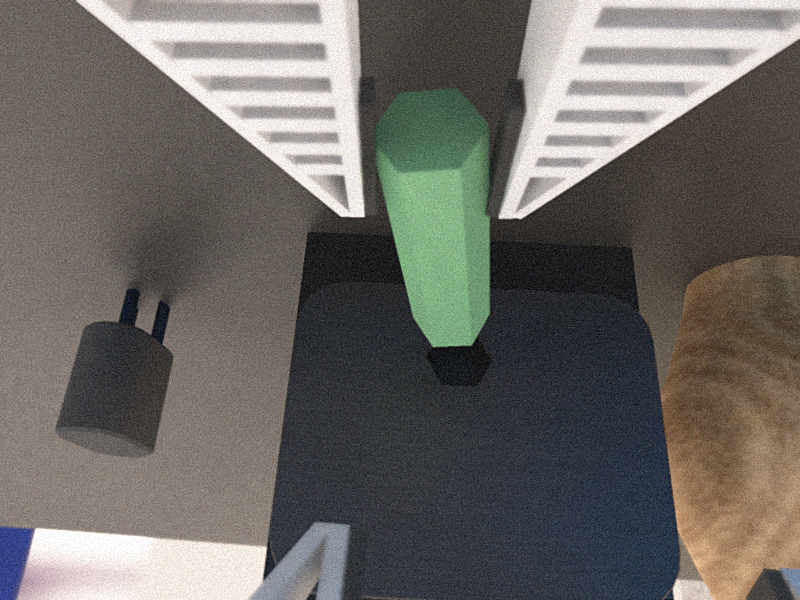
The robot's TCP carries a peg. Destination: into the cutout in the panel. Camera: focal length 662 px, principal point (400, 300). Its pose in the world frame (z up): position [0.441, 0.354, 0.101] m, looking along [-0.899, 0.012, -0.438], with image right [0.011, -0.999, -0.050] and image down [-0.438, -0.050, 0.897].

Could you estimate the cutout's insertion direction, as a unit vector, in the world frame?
[-1.00, 0.00, 0.00]
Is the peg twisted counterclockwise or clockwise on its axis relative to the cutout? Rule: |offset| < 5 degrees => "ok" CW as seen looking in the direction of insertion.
ok
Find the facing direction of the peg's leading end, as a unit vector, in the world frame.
[-0.99, -0.13, 0.01]
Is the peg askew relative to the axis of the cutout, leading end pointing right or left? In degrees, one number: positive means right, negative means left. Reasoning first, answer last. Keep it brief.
Leading end at (451, 315)
50 mm back along its center line: (433, 167)
If it were straight, that would be at (479, 170)
The difference has a component of 45.9 px left
At about 6.91 px/mm, that's 45.9 / 6.91 = 6.6 mm
Its tail end leans asin(6.6 / 50) = 8° that way, so its leading end points right
Final answer: +8
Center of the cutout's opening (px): (459, 357)
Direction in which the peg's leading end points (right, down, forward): [0.12, 0.45, 0.88]
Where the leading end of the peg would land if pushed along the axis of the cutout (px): (443, 356)
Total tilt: 8 degrees
